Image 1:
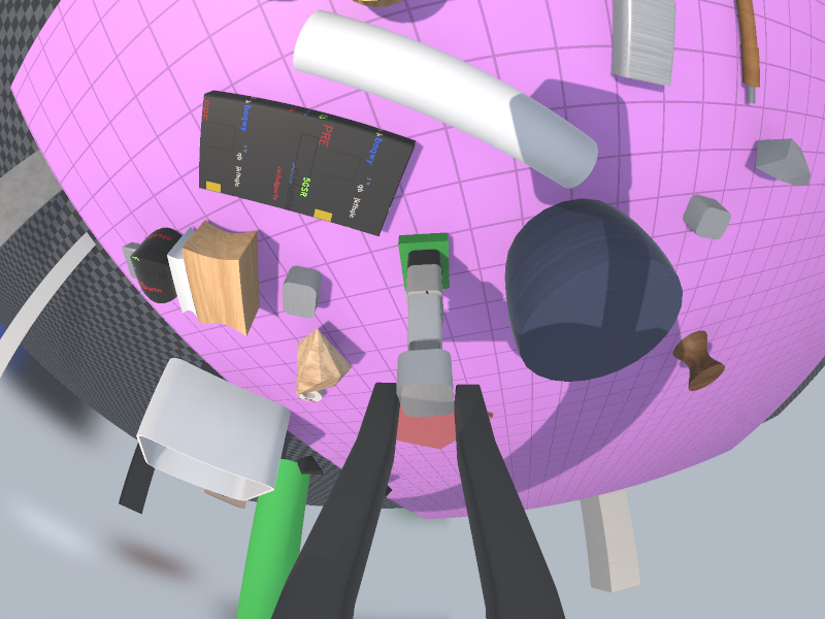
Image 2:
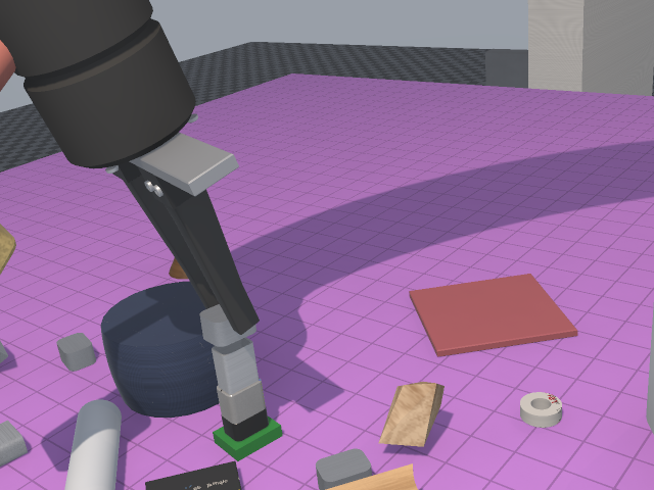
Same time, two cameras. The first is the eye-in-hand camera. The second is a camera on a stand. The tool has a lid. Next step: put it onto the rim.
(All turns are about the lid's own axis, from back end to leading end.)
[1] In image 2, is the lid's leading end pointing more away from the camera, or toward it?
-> away

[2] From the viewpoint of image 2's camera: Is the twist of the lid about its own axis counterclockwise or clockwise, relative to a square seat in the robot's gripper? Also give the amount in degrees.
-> counterclockwise, 6°

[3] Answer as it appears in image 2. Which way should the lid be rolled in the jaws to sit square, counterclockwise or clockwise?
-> clockwise

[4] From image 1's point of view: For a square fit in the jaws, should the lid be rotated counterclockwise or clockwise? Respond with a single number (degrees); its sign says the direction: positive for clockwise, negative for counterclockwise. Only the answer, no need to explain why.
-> 6
